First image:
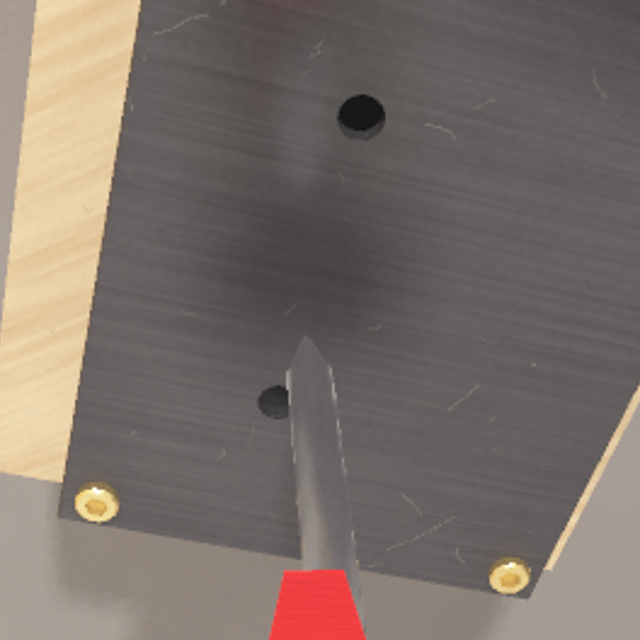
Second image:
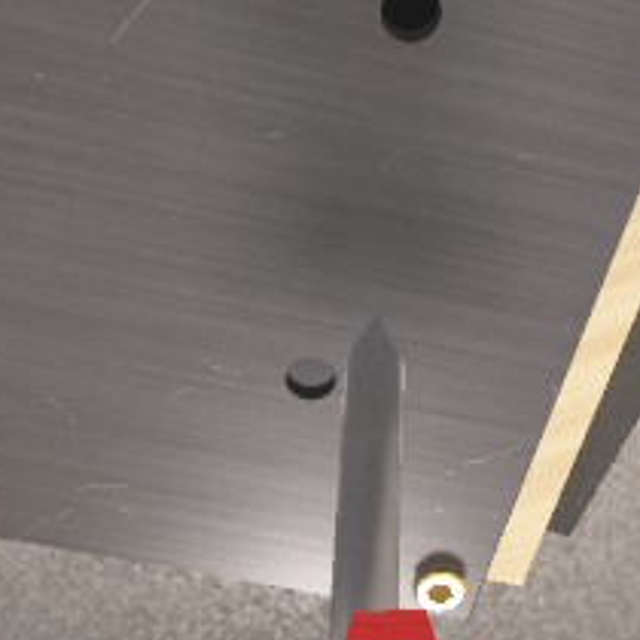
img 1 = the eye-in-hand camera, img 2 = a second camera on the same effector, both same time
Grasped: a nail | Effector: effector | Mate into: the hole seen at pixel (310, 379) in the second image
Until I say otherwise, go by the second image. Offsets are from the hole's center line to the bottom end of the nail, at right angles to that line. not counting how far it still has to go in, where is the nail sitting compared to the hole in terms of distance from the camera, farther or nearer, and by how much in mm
nearer, 19 mm
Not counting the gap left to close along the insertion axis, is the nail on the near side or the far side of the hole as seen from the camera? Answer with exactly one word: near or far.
near
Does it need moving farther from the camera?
Yes.
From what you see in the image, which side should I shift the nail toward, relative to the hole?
The left
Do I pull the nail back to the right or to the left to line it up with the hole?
left
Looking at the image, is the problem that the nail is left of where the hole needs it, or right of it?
It's right of it.
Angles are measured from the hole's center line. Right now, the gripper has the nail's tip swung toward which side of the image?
Right
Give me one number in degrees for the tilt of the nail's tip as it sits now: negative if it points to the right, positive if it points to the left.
-2°
